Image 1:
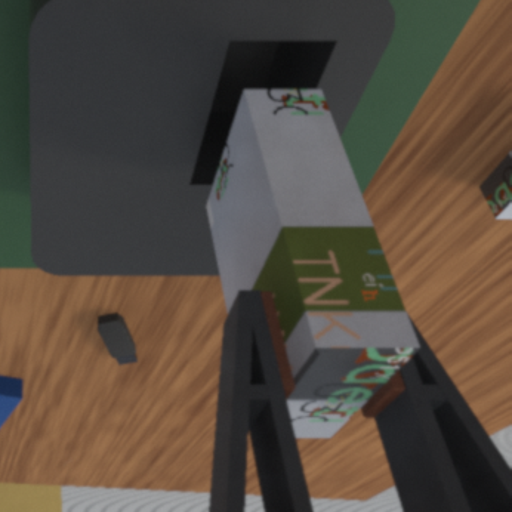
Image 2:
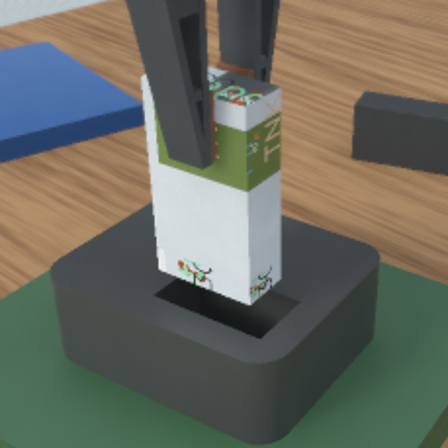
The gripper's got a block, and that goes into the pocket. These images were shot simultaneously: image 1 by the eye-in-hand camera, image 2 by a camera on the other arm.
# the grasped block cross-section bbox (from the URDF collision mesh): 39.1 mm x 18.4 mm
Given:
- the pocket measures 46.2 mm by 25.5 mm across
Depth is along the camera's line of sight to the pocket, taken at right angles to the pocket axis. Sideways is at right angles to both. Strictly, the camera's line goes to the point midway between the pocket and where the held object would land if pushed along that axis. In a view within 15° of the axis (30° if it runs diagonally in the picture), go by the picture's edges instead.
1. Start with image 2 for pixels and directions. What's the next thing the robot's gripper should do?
It's lined up and straight, so slide it straight in.

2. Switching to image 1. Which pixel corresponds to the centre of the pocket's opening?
[254, 121]

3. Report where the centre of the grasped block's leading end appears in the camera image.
[257, 151]

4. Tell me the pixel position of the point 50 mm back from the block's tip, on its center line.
[299, 306]

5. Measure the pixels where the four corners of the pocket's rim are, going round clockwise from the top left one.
[229, 40], [337, 40], [274, 184], [189, 184]

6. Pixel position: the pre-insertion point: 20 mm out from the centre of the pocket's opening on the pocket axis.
[269, 173]

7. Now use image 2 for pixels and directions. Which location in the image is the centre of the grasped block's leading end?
[219, 276]

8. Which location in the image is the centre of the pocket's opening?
[227, 298]

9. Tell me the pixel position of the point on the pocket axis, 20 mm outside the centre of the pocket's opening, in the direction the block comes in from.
[225, 251]

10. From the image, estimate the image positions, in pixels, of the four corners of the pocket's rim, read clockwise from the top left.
[152, 295], [197, 262], [300, 301], [260, 339]

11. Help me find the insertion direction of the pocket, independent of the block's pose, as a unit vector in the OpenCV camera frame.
[-0.05, 0.84, 0.54]

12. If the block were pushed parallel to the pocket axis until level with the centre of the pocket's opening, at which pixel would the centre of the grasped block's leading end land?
[220, 295]

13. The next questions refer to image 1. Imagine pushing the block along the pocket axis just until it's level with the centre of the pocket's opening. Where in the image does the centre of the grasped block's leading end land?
[251, 129]

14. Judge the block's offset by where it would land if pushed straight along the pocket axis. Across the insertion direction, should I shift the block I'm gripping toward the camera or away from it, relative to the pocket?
I should shift it toward the camera.

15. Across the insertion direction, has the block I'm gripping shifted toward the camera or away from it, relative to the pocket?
It has shifted away from the camera.
